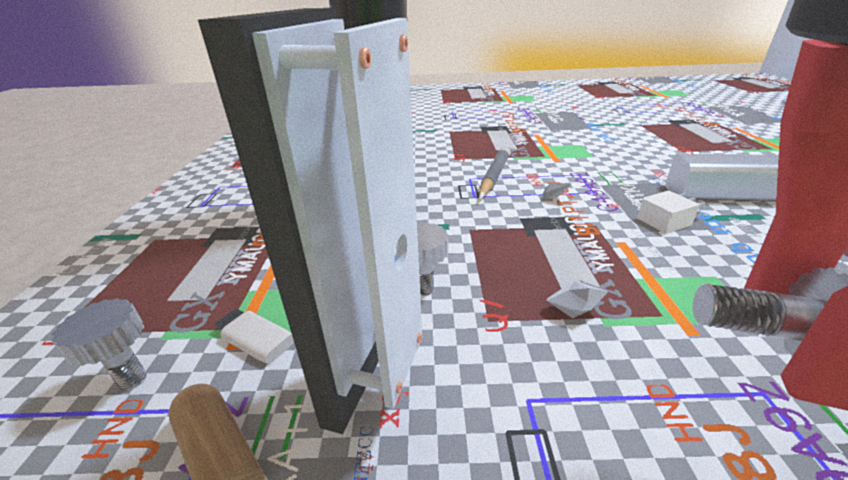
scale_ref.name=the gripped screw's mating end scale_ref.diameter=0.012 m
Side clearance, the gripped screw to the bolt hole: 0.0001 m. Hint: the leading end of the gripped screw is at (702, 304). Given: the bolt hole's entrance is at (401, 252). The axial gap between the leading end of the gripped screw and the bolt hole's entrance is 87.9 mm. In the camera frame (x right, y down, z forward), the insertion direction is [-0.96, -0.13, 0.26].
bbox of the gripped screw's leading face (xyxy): [691, 283, 714, 325]
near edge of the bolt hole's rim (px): (395, 251)
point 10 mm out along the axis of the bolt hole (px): (430, 256)
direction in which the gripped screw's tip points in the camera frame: [-0.98, -0.13, 0.17]
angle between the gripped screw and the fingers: 95°
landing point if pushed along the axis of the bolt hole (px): (401, 258)
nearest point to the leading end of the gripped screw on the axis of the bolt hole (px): (705, 297)
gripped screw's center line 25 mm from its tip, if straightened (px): (812, 320)
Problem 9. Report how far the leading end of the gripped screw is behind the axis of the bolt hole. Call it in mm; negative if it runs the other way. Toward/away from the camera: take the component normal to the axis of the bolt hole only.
1.4
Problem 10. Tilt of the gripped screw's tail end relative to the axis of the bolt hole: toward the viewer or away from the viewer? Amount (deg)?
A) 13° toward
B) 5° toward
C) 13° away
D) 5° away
D
